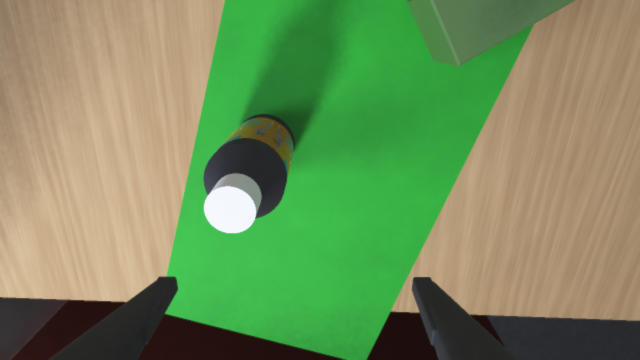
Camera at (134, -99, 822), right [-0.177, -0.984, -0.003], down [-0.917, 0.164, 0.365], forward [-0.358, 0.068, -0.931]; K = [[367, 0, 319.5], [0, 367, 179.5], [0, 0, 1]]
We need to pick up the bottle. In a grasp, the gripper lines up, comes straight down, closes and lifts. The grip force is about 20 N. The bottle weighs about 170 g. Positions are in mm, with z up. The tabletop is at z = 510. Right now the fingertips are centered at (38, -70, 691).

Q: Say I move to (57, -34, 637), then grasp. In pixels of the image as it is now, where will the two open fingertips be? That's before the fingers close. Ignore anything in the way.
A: (140, 204) and (322, 204)

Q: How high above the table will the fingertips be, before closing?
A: 127 mm

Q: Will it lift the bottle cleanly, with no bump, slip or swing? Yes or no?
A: Yes

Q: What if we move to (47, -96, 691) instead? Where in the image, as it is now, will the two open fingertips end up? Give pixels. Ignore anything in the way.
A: (230, 256) and (472, 257)

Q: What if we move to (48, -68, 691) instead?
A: (166, 264) and (405, 265)

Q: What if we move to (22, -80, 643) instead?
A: (234, 250) and (412, 250)

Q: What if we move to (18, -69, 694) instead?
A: (186, 324) and (413, 324)

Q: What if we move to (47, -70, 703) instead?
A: (159, 284) and (417, 285)

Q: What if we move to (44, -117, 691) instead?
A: (280, 254) and (523, 255)

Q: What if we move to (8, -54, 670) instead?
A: (180, 309) and (376, 309)
